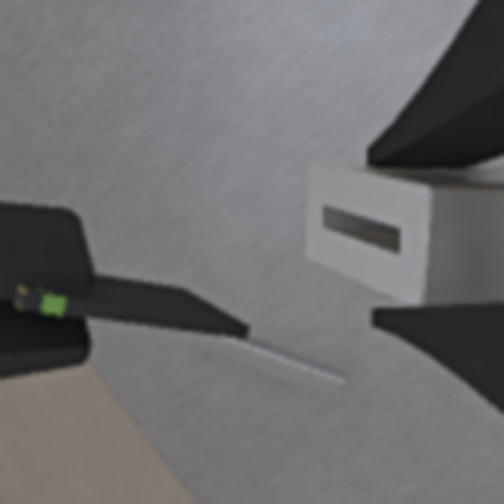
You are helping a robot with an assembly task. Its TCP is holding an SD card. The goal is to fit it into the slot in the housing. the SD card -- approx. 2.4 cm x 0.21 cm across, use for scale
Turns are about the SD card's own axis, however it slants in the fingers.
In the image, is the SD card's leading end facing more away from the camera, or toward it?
Away
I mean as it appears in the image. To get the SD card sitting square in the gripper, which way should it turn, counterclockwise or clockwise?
Clockwise
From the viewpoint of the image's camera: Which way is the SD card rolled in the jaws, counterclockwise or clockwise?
Counterclockwise
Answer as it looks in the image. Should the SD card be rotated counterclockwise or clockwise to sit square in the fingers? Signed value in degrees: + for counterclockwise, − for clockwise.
-20.2
